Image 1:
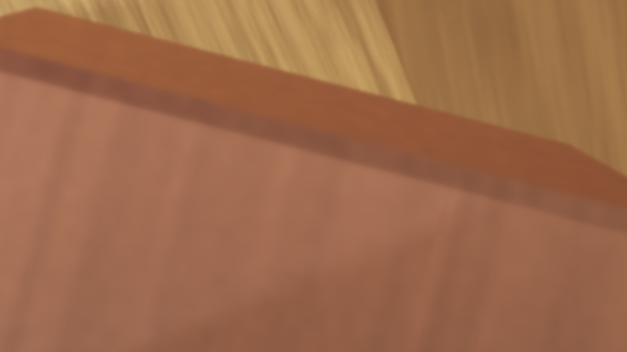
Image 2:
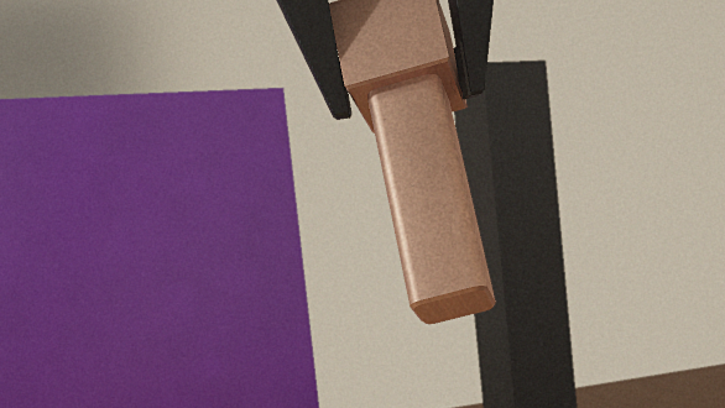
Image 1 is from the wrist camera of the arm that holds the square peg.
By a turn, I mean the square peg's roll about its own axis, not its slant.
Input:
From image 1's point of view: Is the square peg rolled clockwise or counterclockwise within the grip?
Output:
Clockwise

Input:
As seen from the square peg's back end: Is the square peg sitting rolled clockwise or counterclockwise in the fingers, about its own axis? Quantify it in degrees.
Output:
Clockwise, 14°

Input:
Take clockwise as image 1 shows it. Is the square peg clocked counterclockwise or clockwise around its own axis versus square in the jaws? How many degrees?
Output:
Clockwise, 14°

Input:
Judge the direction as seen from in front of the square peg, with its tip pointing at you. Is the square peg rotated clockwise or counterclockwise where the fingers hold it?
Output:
Counterclockwise
